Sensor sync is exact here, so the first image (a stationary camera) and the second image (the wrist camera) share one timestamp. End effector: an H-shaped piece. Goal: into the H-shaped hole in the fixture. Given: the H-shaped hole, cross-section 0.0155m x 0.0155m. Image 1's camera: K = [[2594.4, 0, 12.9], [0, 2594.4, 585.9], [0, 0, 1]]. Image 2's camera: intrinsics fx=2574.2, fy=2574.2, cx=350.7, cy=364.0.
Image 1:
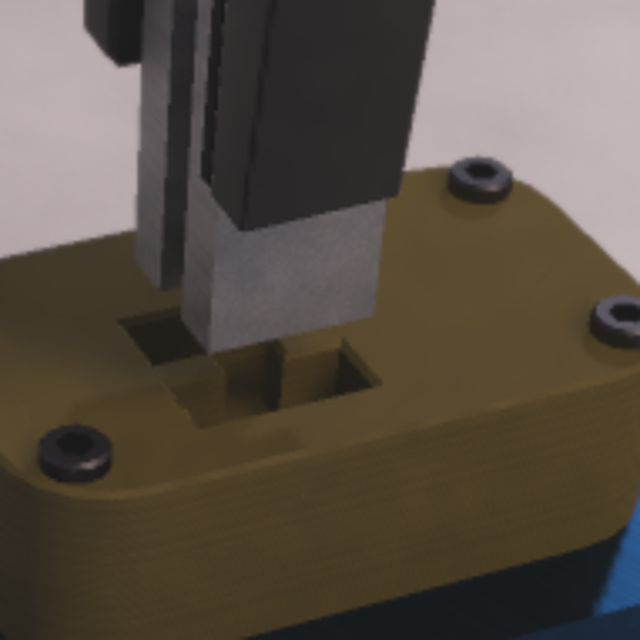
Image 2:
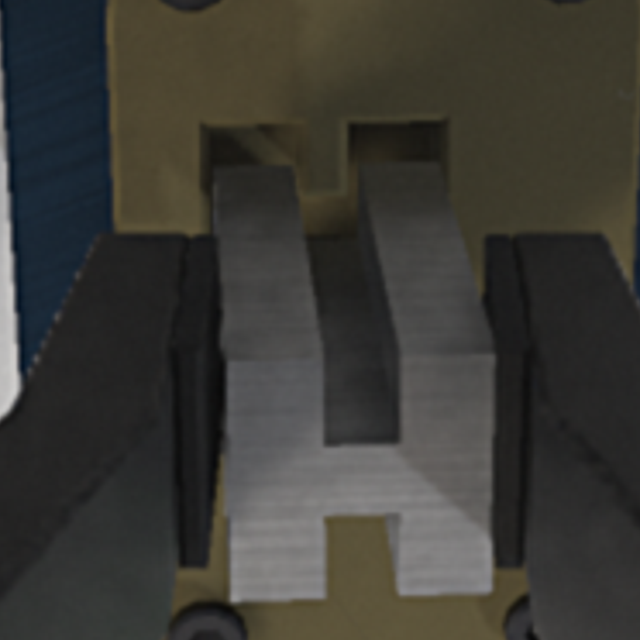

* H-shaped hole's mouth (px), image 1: [247, 352]
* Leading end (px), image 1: [252, 287]
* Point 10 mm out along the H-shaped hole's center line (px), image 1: [254, 248]
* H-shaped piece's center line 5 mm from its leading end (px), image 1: [255, 234]
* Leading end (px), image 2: [326, 268]
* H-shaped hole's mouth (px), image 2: [325, 235]
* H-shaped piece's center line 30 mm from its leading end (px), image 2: [361, 473]
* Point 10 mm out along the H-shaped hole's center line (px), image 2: [334, 291]
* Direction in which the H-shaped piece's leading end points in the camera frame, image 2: [-0.07, -0.41, 0.91]
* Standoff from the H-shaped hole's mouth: 0.0066 m
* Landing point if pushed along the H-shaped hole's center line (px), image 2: [320, 232]
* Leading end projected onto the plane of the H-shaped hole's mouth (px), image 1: [247, 354]
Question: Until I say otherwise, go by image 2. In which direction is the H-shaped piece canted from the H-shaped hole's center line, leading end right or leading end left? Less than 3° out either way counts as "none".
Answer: none
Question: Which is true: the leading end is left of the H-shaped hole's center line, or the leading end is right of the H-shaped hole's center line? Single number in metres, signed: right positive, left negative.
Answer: -0.0003
